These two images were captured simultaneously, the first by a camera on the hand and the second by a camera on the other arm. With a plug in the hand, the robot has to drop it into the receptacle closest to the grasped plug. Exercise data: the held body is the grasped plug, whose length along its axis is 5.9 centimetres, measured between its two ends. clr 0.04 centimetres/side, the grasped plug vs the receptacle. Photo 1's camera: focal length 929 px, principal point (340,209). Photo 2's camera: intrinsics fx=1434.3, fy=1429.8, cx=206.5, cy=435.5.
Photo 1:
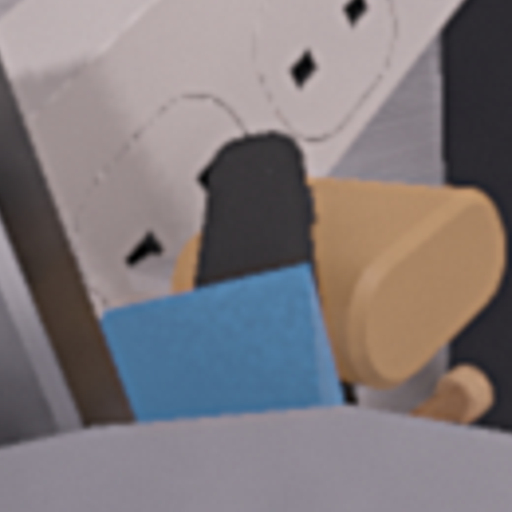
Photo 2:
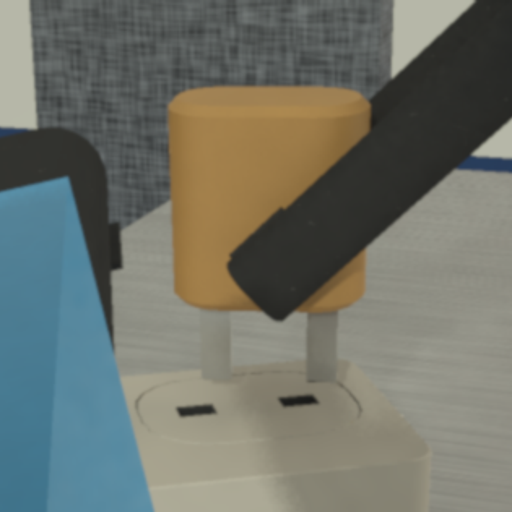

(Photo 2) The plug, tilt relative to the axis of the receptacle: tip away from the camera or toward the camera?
away
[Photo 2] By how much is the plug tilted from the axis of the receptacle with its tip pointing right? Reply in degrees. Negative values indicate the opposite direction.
0
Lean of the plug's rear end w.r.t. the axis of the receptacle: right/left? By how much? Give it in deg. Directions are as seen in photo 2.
0 degrees
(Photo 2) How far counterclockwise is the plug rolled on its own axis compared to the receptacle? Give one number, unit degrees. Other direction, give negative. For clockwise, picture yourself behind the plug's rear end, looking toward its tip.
-19
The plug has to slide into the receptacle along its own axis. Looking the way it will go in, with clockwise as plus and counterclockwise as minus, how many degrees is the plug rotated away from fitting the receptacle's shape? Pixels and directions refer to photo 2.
+19°
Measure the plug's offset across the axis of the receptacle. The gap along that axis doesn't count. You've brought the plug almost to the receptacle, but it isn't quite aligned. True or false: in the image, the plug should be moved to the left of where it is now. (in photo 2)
True
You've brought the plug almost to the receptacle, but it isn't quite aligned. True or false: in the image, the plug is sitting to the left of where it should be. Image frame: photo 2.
False
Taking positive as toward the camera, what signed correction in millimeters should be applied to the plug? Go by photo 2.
+3 mm
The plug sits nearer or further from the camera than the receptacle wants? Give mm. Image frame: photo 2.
Further, 3 mm.
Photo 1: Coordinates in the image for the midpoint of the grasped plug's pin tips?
(185,243)
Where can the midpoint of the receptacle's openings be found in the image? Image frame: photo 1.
(180,213)
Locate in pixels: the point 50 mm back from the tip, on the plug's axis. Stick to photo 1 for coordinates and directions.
(391,278)
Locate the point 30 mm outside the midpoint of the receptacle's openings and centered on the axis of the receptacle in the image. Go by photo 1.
(291,234)
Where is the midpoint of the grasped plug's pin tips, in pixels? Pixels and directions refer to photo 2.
(269,378)
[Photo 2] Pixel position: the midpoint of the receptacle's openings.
(247,405)
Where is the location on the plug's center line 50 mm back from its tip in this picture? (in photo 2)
(268,143)
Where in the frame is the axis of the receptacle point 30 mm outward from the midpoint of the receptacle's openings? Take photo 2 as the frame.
(246,267)
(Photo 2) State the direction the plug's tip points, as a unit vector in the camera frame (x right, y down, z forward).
[0.02, 0.90, 0.43]
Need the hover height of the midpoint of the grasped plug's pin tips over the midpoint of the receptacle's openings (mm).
5 mm
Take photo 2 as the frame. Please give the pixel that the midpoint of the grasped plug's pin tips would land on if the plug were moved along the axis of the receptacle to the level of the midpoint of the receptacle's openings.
(269,399)
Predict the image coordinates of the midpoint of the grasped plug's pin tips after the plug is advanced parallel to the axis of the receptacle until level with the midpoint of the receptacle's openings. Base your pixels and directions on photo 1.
(169,239)
